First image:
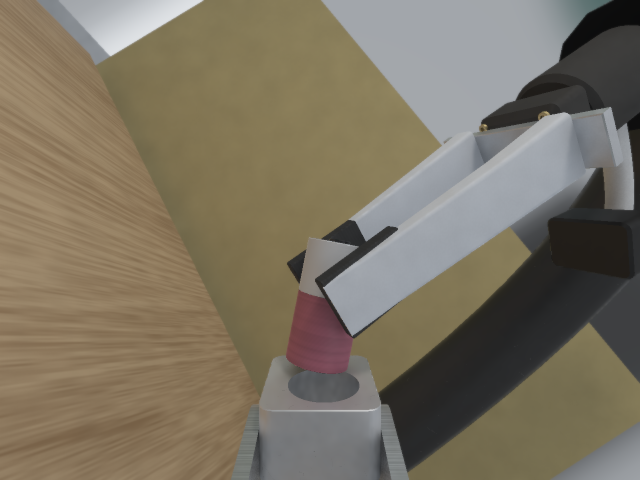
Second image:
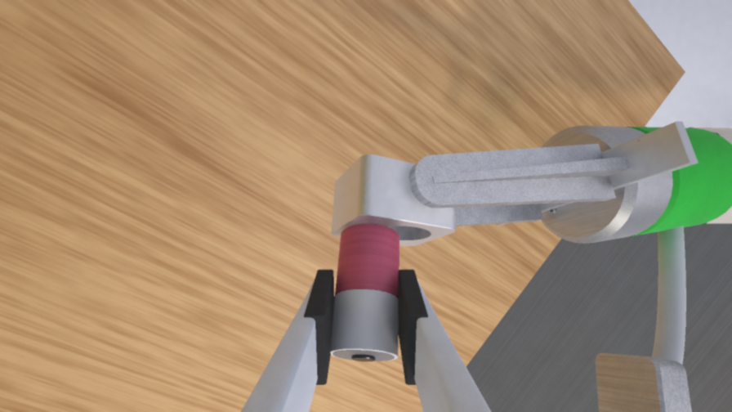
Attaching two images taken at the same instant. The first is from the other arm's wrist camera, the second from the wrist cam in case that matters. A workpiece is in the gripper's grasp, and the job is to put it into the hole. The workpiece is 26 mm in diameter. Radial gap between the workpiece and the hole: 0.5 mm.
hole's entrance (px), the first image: x=323, y=383
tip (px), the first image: x=316, y=361
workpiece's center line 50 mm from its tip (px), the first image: x=339, y=243
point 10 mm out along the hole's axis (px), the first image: x=323, y=358
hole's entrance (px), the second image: x=401, y=233
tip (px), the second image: x=370, y=236
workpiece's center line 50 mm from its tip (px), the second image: x=363, y=356
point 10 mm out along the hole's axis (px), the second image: x=400, y=255
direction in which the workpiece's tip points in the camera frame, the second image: [0.06, -0.86, 0.50]
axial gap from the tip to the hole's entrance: 3 mm
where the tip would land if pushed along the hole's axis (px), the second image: x=370, y=230
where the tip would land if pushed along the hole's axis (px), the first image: x=316, y=368
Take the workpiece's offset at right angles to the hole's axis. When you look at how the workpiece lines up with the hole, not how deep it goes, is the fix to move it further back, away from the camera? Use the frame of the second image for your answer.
Yes
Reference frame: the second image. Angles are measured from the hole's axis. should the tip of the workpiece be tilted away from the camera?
no
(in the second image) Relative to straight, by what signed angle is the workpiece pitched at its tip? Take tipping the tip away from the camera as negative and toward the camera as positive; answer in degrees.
-12°
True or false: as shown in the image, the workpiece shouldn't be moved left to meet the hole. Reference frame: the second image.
True
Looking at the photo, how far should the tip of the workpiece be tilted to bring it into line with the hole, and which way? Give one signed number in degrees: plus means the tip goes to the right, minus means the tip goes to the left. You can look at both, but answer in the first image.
11°
